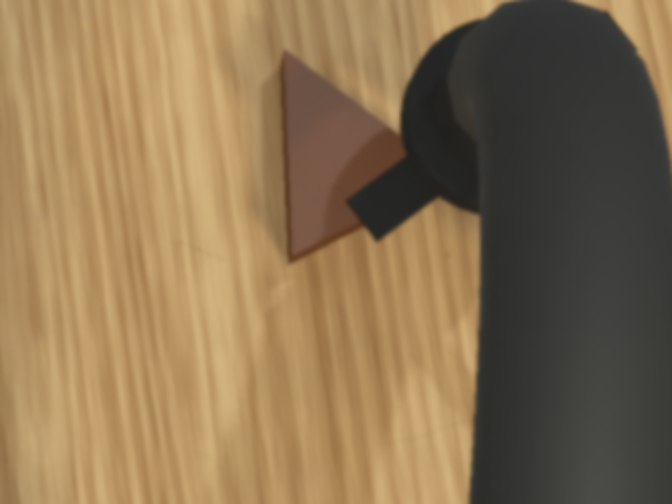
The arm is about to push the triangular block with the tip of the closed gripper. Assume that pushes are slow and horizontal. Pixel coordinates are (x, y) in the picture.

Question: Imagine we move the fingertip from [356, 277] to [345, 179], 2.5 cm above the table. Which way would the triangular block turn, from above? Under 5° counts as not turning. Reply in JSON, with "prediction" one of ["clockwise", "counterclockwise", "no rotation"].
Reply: {"prediction": "no rotation"}
